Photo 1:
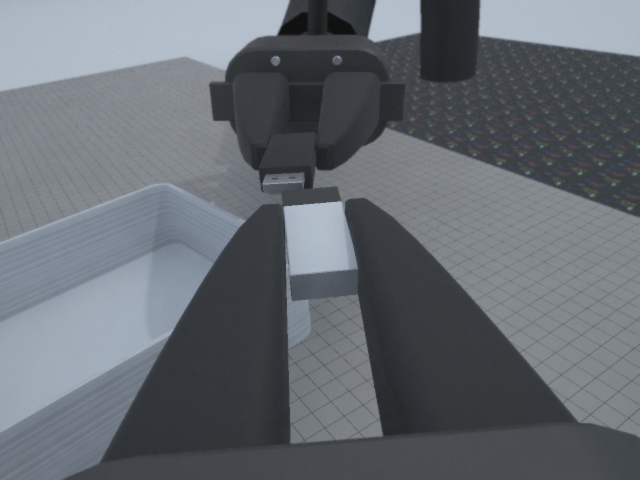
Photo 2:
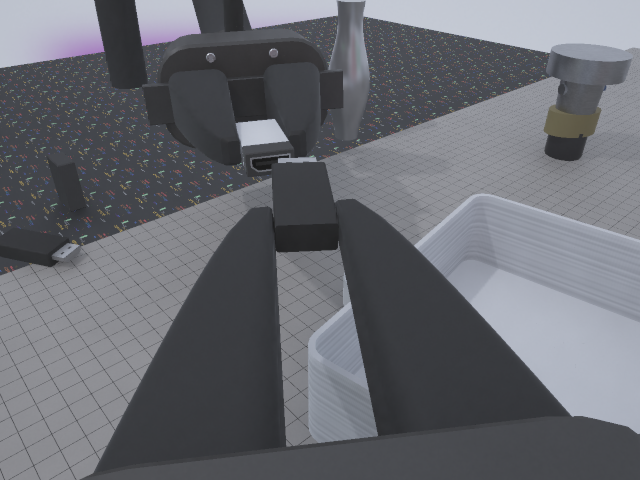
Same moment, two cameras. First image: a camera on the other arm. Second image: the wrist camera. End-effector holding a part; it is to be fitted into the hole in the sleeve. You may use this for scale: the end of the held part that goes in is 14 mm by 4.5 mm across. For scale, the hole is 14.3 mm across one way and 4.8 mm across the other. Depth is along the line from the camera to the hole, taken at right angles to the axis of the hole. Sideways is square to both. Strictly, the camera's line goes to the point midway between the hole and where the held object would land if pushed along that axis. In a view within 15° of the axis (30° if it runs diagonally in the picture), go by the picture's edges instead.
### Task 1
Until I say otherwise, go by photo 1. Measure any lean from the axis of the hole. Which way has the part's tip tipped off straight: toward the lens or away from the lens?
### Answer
Toward the lens, by 8°.
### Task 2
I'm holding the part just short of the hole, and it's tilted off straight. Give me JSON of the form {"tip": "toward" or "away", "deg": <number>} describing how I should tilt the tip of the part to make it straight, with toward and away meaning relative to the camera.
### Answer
{"tip": "away", "deg": 8}
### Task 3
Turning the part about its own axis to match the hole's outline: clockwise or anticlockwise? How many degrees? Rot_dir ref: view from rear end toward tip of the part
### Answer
2 degrees anticlockwise
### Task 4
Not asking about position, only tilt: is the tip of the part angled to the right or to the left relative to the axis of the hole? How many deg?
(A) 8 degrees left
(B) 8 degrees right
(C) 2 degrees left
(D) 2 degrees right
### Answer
A
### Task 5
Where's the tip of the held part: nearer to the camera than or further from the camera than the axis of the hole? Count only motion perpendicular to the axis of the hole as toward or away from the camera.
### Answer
nearer
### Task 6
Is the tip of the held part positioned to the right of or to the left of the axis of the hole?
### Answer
left
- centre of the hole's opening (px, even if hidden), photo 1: (310, 200)
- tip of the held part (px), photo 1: (283, 188)
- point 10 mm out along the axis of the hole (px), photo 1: (307, 185)
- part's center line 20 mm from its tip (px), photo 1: (288, 168)
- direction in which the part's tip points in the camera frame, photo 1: [-0.04, 0.48, -0.88]
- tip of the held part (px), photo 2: (296, 162)
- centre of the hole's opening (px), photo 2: (270, 163)
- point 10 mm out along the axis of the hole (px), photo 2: (275, 172)
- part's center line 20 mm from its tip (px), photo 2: (300, 189)
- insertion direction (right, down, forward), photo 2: [-0.24, -0.45, 0.86]
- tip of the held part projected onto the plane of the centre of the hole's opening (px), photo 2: (293, 157)
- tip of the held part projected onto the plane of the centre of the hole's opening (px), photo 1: (284, 198)
